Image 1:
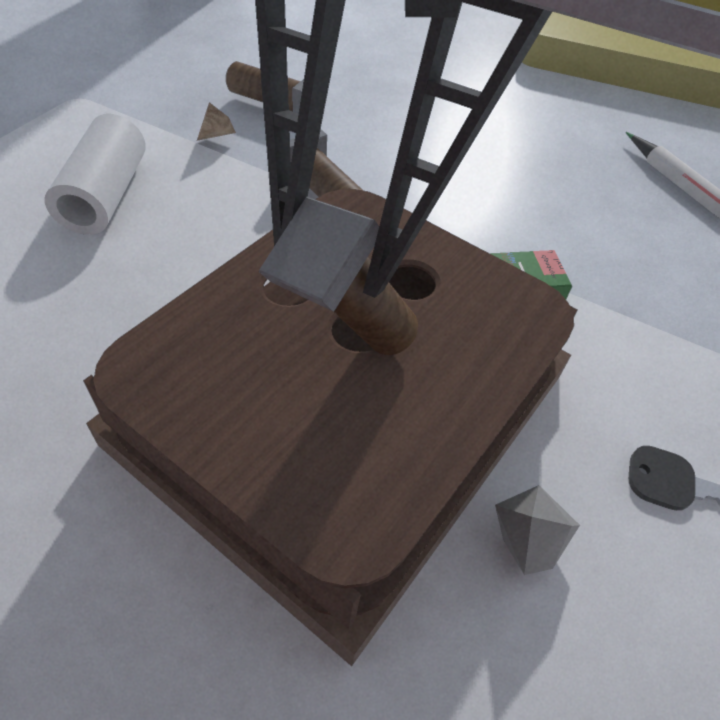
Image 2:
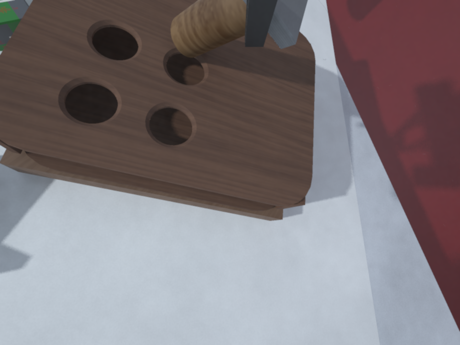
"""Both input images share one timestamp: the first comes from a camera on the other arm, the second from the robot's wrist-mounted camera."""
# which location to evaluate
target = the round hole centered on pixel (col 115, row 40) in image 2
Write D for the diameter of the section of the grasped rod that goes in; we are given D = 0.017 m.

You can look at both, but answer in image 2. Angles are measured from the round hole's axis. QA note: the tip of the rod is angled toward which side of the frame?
Left
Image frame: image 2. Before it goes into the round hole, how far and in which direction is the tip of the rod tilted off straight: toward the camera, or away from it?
22° away from the camera
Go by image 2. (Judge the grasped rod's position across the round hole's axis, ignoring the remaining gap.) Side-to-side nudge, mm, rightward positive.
-29 mm
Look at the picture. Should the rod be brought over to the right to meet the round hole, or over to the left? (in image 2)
left
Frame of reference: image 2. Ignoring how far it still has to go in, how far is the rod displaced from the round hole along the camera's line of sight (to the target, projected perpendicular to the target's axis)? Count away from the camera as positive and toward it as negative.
+5 mm
